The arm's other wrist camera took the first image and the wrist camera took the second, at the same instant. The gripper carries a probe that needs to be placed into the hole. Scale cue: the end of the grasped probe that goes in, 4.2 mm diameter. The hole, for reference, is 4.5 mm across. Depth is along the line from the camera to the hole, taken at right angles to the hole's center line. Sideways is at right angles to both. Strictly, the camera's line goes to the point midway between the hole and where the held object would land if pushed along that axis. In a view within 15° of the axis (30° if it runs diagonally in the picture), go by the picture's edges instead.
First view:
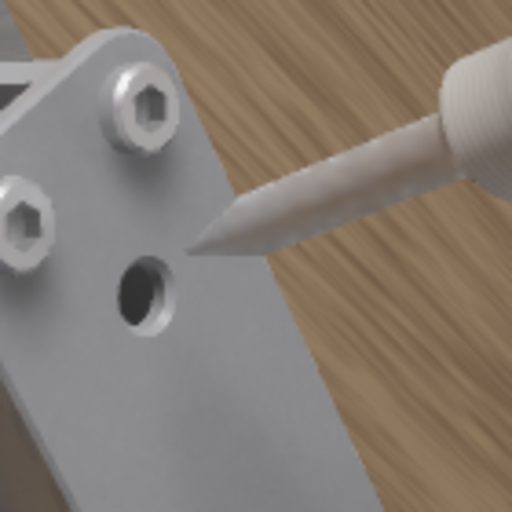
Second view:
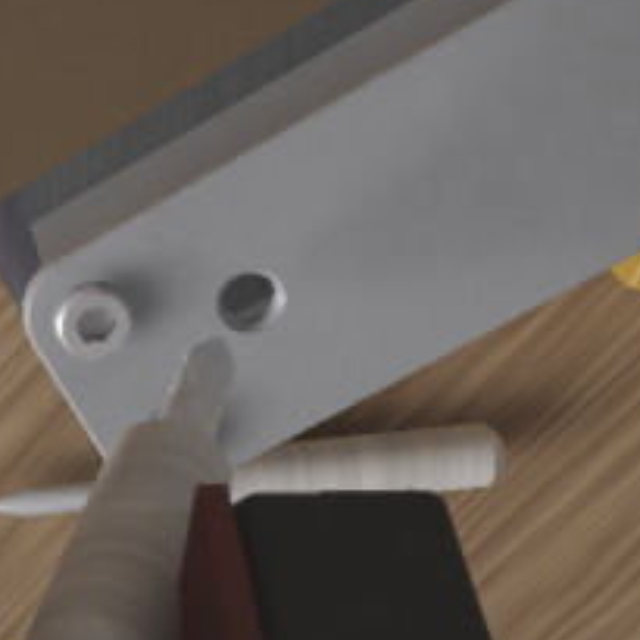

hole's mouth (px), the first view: [147, 296]
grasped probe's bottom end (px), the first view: [188, 251]
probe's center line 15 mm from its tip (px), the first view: [358, 183]
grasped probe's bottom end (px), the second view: [220, 338]
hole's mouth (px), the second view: [251, 301]
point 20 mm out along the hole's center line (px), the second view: [307, 408]
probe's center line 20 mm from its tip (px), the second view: [180, 444]
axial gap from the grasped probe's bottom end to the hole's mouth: 5.1 mm
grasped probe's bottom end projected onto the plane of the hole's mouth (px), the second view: [208, 313]
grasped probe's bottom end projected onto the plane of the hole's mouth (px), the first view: [135, 248]
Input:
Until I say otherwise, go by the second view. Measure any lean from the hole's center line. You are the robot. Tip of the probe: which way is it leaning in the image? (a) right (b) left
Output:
a
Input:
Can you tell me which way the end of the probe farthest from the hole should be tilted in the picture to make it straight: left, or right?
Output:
Right
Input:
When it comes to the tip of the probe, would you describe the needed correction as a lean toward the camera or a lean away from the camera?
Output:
Toward
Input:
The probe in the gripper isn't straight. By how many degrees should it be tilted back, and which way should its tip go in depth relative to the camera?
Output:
10.3°, tip toward the camera
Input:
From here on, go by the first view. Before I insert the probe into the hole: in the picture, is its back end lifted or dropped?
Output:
Lifted
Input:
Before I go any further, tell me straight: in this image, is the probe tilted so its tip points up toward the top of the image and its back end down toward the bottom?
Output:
No
